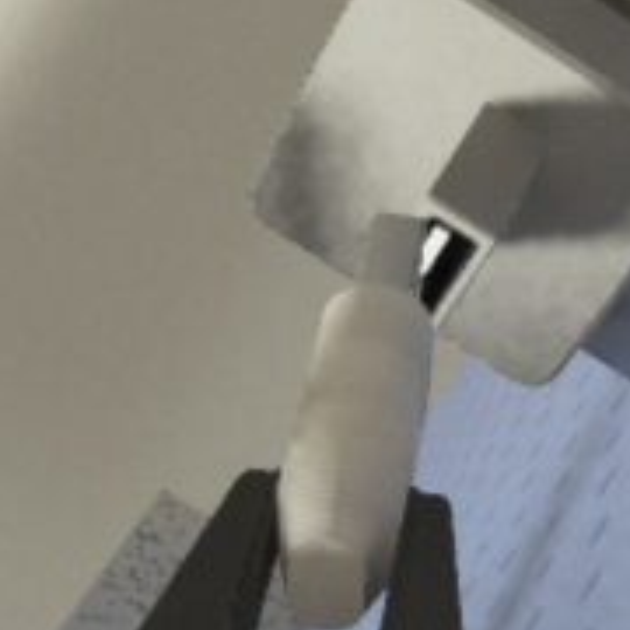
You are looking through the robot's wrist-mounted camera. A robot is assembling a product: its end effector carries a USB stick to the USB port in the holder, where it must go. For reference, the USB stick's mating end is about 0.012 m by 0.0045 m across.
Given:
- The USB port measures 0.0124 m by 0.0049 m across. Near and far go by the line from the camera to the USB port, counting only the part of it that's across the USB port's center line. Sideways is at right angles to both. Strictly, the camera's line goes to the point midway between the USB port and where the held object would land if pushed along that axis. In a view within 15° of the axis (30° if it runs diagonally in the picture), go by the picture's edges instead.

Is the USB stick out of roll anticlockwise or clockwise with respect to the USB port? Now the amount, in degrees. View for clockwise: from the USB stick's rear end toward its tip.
23 degrees anticlockwise
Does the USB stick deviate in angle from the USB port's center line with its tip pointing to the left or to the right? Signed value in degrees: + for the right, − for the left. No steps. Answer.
-11
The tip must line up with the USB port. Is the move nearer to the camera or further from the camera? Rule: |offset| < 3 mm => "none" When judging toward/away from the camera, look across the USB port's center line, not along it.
Further
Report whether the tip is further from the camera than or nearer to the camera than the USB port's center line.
Nearer
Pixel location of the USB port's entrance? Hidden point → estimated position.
[425, 275]
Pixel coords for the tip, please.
[396, 269]
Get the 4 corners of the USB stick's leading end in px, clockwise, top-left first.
[374, 209], [426, 215], [418, 326], [367, 320]
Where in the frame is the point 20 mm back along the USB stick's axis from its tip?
[363, 419]
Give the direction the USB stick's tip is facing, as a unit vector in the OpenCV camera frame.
[0.09, -0.61, 0.79]
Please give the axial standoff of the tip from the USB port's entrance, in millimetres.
12.5
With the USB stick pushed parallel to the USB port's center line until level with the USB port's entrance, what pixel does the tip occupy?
[438, 201]
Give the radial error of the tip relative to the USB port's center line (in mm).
8.4
